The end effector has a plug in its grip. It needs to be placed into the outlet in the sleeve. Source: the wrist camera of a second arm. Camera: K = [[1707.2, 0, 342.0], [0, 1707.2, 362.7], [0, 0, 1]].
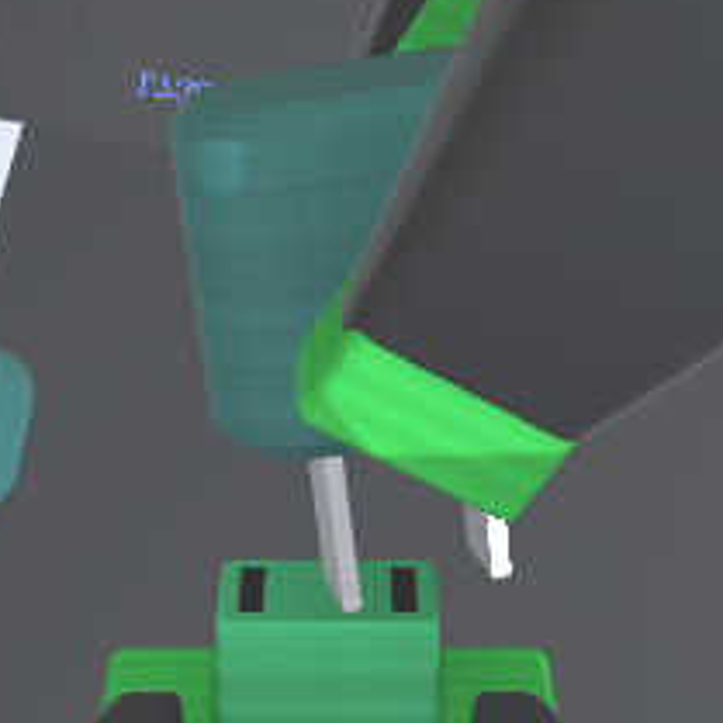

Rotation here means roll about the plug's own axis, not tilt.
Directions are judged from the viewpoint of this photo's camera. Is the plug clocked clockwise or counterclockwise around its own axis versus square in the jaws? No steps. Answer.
counterclockwise
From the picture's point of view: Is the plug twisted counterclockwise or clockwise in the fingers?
counterclockwise
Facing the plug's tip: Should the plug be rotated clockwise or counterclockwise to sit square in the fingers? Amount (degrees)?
15° counterclockwise
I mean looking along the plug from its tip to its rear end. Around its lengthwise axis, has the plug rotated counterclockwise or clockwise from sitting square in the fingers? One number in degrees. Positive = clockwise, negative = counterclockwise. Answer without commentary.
15
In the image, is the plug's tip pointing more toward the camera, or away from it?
away
